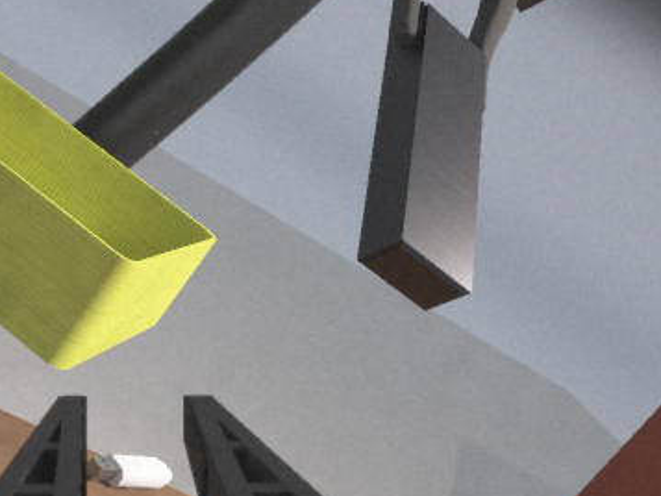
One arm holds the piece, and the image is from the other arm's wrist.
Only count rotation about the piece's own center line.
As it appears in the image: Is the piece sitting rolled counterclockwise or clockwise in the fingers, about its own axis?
Counterclockwise

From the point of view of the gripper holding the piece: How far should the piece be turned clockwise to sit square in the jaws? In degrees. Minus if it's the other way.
-5

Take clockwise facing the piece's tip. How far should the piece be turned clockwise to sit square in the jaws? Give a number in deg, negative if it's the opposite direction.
5
